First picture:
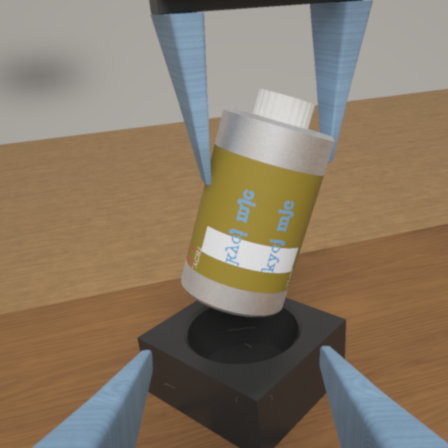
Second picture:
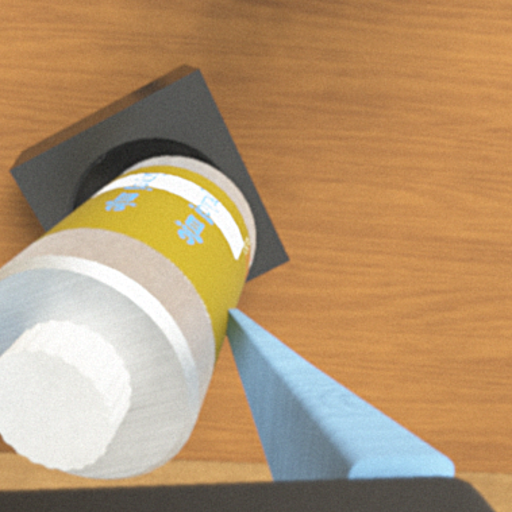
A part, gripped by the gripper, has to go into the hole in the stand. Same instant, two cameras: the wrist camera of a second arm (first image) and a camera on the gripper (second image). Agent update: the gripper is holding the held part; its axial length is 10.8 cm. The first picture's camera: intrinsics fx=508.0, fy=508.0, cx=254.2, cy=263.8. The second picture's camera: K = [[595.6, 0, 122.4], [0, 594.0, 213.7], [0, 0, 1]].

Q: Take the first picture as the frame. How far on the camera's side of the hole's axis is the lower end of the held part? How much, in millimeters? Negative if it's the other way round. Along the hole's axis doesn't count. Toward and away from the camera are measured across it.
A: 6.1

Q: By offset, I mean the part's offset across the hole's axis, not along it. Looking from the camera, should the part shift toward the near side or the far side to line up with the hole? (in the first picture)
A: Far side

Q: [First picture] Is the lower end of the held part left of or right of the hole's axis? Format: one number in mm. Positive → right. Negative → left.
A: -4.9

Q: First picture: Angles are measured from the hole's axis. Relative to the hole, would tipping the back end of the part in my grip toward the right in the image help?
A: No

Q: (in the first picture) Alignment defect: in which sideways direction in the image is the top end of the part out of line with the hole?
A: Right

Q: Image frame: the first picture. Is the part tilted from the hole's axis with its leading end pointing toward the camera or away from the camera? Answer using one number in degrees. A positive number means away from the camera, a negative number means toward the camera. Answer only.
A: -10

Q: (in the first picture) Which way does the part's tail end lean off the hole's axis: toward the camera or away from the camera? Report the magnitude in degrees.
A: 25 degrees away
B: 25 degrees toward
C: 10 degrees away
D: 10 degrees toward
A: C
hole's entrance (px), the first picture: (242, 326)
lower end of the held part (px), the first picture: (231, 294)
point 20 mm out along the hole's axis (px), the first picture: (240, 297)
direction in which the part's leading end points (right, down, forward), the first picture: [-0.27, 0.92, 0.28]
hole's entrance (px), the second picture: (152, 221)
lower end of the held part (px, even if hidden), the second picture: (176, 232)
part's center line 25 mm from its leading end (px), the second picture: (157, 257)
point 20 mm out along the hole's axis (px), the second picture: (156, 237)
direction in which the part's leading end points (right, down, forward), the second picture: [0.33, -0.32, 0.89]
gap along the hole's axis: 25.8 mm
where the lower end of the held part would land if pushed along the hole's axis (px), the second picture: (168, 212)
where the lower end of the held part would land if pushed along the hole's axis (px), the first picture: (234, 333)

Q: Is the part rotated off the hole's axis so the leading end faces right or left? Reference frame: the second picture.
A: right

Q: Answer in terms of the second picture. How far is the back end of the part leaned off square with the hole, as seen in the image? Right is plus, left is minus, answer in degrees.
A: -21°
